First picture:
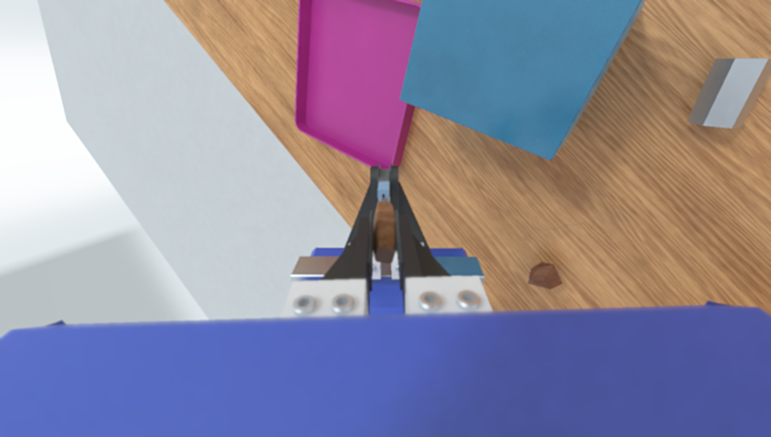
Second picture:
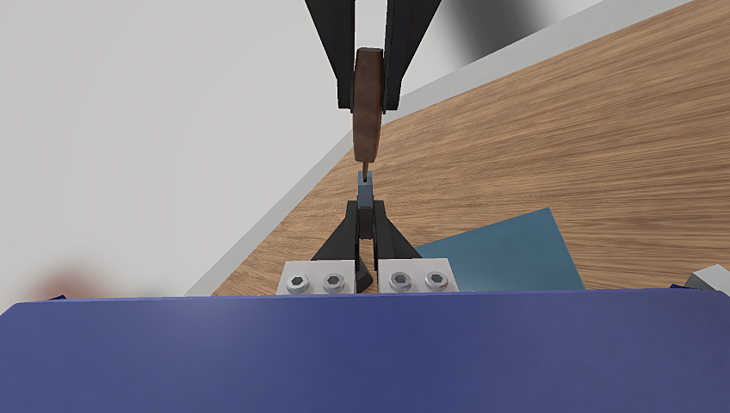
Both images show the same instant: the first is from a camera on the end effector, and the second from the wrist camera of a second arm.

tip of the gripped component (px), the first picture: [383, 200]

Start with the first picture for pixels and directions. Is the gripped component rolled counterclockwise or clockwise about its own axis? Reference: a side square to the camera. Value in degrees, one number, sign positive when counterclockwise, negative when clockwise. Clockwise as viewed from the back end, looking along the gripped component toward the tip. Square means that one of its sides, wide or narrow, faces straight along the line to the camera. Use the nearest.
-13
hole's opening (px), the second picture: [365, 177]
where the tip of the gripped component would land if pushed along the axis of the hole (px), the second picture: [365, 177]

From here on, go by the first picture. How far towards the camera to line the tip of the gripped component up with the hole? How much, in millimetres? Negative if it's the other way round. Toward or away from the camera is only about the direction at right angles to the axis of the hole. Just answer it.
+0.1
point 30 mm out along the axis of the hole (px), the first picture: [380, 240]
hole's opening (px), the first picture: [383, 200]
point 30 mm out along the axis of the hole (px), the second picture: [363, 82]
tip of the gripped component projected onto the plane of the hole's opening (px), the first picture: [383, 200]
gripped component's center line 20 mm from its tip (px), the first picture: [384, 225]
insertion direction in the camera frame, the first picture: [0.03, -0.53, 0.85]

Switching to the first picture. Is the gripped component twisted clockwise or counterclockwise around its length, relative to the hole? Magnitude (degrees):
13 deg clockwise

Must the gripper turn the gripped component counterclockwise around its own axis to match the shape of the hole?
yes

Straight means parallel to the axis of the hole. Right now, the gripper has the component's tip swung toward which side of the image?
Left

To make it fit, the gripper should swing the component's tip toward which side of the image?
Right
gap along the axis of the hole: 0.2 mm
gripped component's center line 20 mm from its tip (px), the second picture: [367, 117]
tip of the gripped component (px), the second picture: [365, 177]
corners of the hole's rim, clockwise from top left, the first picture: [382, 193], [384, 193], [385, 205], [382, 205]
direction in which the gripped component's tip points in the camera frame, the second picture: [-0.04, 0.82, 0.57]

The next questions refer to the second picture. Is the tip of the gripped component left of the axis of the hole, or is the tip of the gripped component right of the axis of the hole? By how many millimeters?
0.0 mm

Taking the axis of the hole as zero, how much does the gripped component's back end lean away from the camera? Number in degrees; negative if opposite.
0
